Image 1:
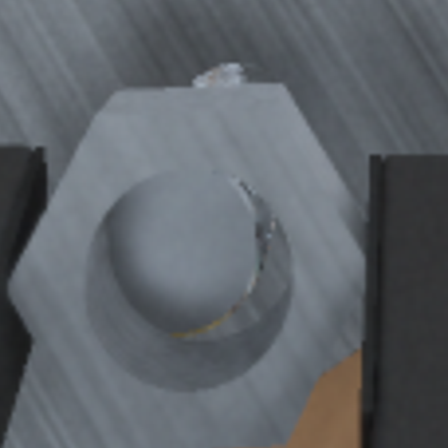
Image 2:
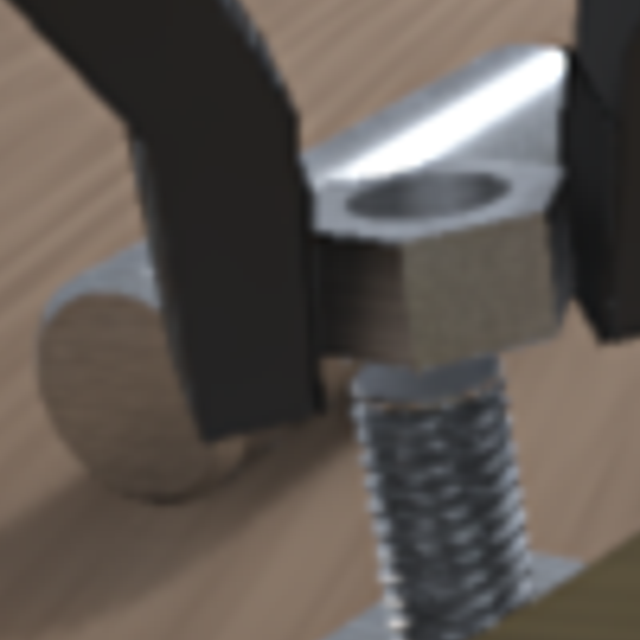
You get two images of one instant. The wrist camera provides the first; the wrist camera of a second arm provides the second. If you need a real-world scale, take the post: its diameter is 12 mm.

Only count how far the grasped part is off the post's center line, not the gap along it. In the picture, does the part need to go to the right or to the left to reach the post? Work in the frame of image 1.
It needs to go to the left.

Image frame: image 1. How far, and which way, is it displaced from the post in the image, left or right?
2 mm right

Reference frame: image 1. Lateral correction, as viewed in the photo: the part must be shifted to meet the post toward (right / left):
Left

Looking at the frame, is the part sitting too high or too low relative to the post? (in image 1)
Too high
